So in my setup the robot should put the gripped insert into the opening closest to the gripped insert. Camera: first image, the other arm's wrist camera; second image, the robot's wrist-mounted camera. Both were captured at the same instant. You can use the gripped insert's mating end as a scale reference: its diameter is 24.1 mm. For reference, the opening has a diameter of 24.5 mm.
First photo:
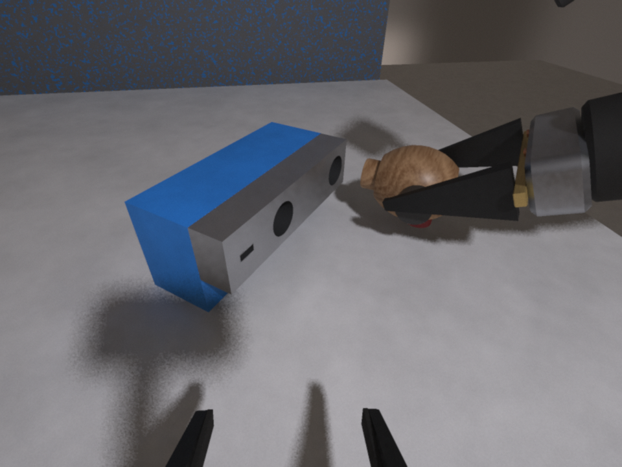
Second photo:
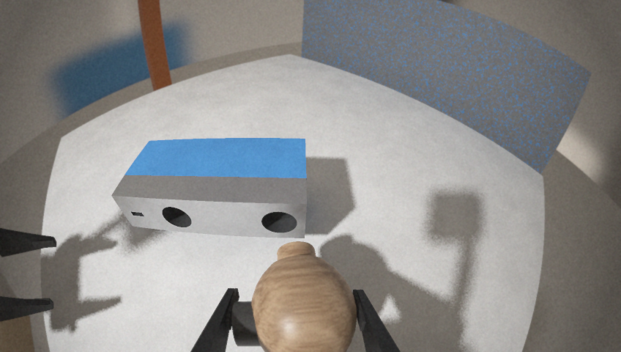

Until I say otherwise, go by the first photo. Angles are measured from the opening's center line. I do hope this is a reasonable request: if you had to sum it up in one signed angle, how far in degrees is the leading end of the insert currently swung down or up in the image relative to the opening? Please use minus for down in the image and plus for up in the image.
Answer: -3°
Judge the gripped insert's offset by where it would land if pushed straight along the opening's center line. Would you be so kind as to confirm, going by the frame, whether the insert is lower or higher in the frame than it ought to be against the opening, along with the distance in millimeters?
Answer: Higher, 4.4 mm
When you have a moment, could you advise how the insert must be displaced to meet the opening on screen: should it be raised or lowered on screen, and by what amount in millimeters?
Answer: Lowered, 4.4 mm
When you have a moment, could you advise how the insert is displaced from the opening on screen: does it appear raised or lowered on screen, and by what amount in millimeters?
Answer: Raised, 4.4 mm
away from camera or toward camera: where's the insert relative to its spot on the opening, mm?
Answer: away from camera, 10.8 mm
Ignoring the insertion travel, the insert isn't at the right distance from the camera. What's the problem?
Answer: It's too far from the camera.
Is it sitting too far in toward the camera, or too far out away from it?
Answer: Too far out away from it
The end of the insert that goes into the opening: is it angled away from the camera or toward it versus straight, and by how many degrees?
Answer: Toward the camera, 5°
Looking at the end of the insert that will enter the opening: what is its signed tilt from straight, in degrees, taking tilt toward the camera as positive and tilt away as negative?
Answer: 5°
